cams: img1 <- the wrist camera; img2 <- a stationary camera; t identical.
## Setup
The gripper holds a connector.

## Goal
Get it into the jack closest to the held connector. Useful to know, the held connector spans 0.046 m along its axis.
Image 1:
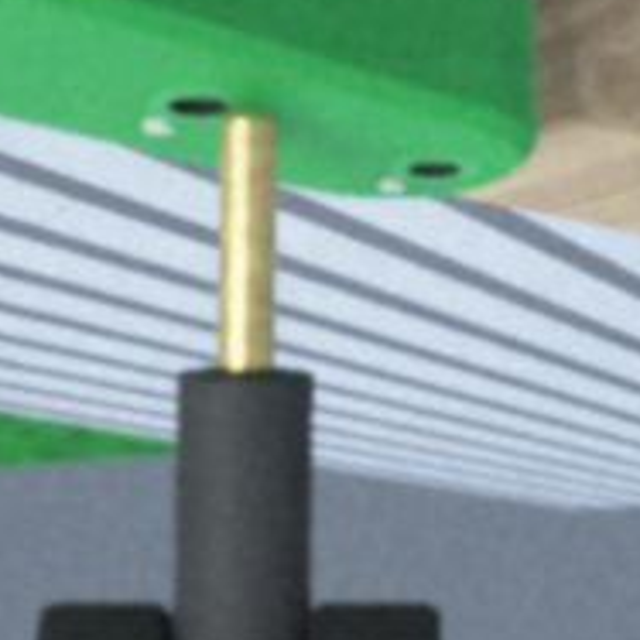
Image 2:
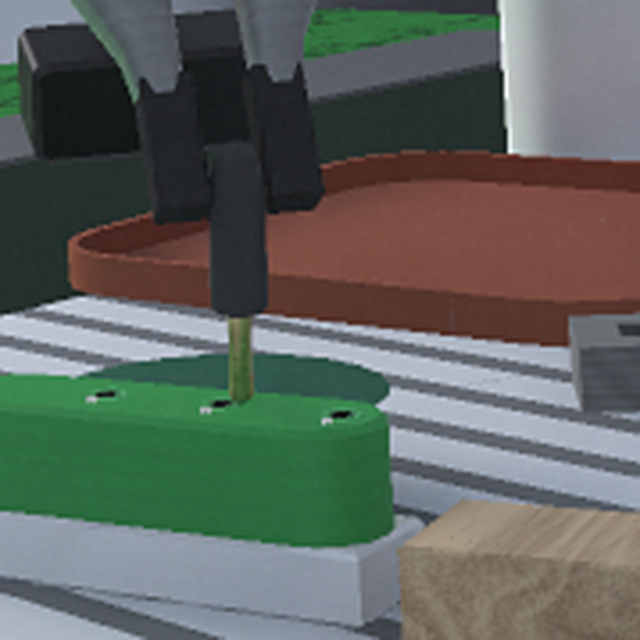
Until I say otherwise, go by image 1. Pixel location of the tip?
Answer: (249, 112)
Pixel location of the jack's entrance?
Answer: (198, 106)
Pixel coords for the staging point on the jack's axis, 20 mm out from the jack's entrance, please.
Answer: (189, 394)
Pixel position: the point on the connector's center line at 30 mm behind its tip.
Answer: (243, 546)
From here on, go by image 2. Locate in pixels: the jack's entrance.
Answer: (221, 404)
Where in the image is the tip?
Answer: (241, 398)
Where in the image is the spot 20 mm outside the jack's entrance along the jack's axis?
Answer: (213, 287)
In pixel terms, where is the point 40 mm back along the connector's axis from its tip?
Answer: (236, 185)
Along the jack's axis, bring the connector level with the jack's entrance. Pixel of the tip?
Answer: (241, 401)
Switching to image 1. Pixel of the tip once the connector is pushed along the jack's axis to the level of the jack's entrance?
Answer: (249, 104)
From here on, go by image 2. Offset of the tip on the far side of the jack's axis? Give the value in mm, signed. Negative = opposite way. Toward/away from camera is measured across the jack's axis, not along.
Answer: 1
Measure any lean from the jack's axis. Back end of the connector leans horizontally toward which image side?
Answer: Right
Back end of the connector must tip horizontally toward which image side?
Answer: Left
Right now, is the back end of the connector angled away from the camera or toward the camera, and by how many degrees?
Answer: Toward the camera, 16 degrees
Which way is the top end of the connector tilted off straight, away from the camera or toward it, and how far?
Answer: Toward the camera, 16 degrees
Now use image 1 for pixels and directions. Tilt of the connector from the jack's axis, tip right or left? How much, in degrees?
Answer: Left, 1°
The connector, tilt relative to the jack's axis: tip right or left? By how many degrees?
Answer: Left, 1°
